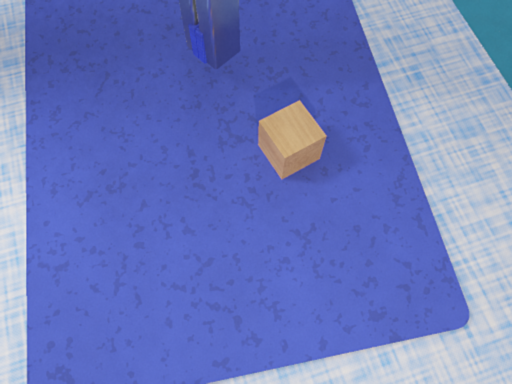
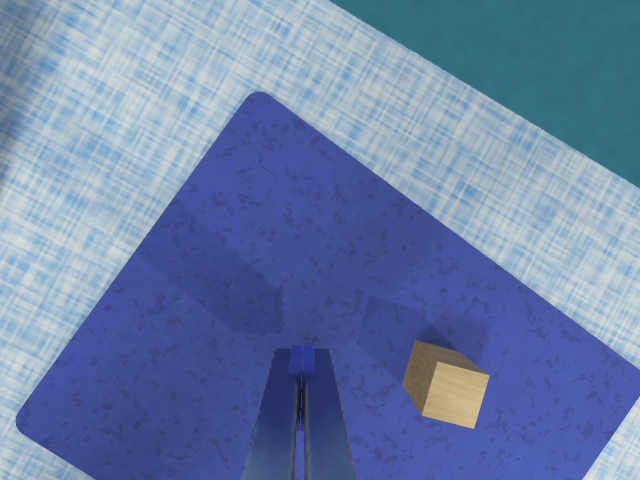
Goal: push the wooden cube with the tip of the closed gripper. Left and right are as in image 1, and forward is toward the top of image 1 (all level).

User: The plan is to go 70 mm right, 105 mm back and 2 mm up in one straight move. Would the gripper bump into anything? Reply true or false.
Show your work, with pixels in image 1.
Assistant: Path of the gripper's tip: [213, 48] to [338, 203]
Height above the table: 23 mm to 25 mm
After 48 mm, a finger hits the wooden cube at [261, 121].
Answer: true
